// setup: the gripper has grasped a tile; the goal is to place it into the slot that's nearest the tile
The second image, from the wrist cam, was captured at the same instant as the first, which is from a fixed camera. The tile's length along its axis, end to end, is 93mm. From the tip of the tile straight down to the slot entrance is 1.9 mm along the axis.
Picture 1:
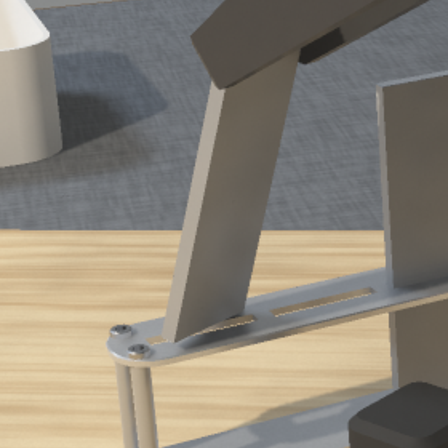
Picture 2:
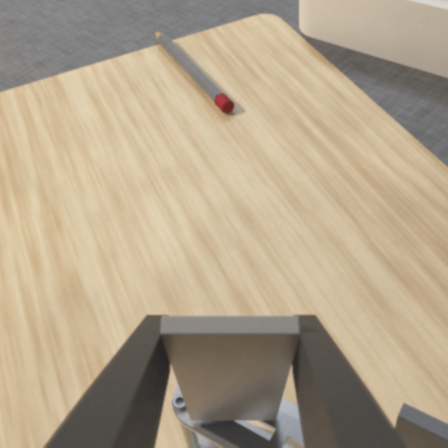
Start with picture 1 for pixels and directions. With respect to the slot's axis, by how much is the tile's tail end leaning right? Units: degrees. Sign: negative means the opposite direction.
14.9
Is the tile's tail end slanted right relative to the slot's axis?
Yes
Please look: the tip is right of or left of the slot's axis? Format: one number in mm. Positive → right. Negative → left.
0
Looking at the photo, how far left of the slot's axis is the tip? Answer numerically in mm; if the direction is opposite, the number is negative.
0
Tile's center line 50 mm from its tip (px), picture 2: (232, 376)
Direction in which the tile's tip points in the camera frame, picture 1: [-0.22, 0.89, 0.40]
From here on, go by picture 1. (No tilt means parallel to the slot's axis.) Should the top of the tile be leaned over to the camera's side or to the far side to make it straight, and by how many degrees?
To the far side, 6.4 degrees.
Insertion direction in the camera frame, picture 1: [0.05, 0.94, 0.33]
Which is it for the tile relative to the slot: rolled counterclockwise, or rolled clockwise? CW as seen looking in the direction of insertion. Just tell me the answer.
Counterclockwise
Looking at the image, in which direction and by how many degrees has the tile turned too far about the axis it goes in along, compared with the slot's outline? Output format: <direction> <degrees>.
counterclockwise 31.3
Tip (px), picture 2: (233, 414)
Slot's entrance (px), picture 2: (235, 414)
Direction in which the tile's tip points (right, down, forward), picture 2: [0.00, 0.50, 0.87]
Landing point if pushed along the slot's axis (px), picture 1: (203, 330)
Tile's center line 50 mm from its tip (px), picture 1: (240, 146)
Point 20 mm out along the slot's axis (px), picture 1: (195, 256)
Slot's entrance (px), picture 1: (202, 329)
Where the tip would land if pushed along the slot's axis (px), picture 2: (233, 416)
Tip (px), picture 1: (203, 324)
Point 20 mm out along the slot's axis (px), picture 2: (230, 384)
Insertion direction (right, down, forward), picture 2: [0.09, 0.71, 0.70]
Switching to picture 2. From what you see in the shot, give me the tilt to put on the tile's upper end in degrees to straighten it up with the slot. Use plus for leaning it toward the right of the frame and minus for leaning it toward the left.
-1.9°
